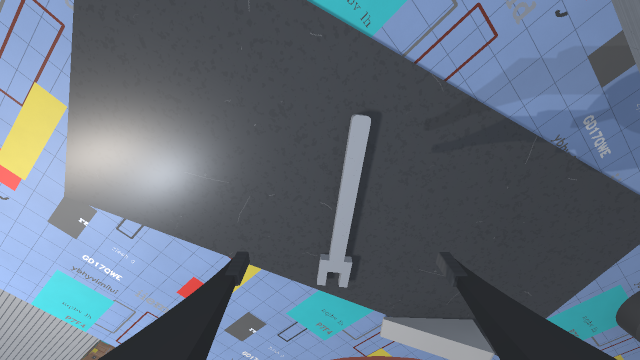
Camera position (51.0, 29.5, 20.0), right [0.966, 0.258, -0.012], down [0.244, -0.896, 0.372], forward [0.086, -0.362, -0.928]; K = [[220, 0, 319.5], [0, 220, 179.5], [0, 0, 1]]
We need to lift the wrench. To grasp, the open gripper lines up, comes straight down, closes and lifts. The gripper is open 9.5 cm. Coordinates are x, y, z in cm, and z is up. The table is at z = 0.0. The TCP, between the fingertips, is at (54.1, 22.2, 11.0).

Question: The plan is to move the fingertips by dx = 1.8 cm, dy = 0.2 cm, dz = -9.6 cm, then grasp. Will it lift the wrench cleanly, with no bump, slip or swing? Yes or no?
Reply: No

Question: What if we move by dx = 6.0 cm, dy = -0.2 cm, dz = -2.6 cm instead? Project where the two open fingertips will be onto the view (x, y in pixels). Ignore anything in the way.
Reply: (352, 250) and (501, 251)

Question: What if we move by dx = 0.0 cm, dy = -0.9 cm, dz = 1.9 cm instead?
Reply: (233, 301) and (448, 302)

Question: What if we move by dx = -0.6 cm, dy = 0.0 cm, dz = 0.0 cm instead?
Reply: (238, 254) and (425, 254)

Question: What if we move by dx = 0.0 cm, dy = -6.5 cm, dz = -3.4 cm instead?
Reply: (251, 290) and (376, 291)

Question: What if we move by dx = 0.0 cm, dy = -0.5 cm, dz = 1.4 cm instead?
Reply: (238, 287) and (445, 288)

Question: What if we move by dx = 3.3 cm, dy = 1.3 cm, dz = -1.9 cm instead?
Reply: (319, 228) and (483, 228)

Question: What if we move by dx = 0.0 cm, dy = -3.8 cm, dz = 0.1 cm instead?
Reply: (239, 308) and (406, 309)

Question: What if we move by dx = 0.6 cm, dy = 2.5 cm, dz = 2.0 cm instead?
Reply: (259, 245) and (504, 246)
